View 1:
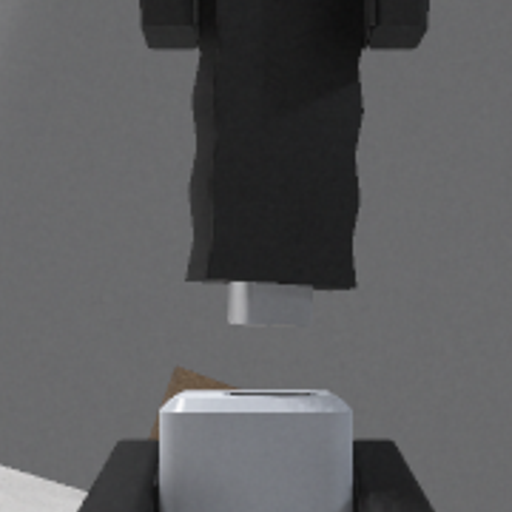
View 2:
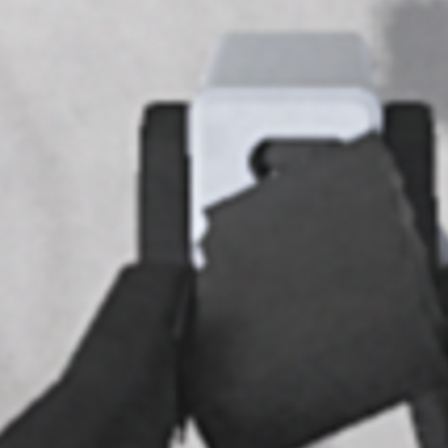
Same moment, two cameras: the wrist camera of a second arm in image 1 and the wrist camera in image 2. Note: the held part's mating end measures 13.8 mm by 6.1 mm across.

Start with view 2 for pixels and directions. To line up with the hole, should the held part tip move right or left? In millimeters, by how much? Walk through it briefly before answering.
Tip at [300, 183], hole at [301, 162]
Gap along the axis ≈ 10.6 mm
Pushed straight in, it lands at [301, 162]
Its miss has a component of 0.0 px left
Scale that way ≈ 6.99 px/mm
Offset = 0.0 / 6.99 = 0.0 mm
=> 0.0 mm

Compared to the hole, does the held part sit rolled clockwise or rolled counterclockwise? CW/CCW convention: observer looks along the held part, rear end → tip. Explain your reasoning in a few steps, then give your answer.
Across its tip, its midline runs from [258, 203] to [343, 163]
Matched to the hole, that would run from [253, 183] to [348, 182]
So it's rolled about 25° counterclockwise
=> counterclockwise

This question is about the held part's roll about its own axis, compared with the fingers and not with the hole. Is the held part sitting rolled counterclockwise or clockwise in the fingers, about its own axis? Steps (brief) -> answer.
Across its tip, its midline runs from [258, 203] to [343, 163]
Square in the fingers, that would run from [253, 183] to [348, 182]
So it's rolled about 25° counterclockwise
=> counterclockwise

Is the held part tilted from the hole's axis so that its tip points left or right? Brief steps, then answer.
Tip at [300, 183]
50 mm back along its center line: [313, 320]
If it were straight, that would be at [296, 321]
The difference has a component of 17.4 px right
At about 9.67 px/mm, that's 17.4 / 9.67 = 1.8 mm
Its rear end leans asin(1.8 / 50) = 2° that way, so its tip points left
=> left

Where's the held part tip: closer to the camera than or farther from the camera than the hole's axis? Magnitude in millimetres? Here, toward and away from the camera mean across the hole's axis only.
0.0 mm
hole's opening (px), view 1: [270, 393]
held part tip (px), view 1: [270, 325]
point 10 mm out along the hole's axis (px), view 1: [270, 329]
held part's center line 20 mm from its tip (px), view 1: [275, 196]
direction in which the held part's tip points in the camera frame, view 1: [-0.04, 1.00, 0.02]
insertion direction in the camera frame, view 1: [0.00, 1.00, 0.02]
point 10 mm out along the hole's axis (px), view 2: [300, 182]
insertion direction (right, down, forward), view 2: [0.01, -0.28, 0.96]
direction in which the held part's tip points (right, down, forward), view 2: [-0.03, -0.28, 0.96]
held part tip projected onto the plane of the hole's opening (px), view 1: [270, 393]
